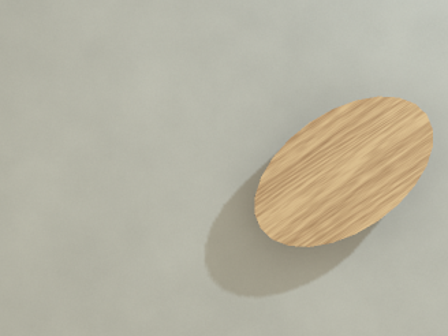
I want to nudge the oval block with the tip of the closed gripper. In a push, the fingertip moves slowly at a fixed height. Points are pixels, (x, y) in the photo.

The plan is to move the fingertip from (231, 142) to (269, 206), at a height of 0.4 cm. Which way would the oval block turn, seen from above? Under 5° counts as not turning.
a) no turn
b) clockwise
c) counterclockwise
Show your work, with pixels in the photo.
In the photo, it goes mostly down.
The center of mass is at (342, 172).
The push's line passes left of the center of mass.
Pushing down, left of the center of mass, turns it counterclockwise.
Answer: c
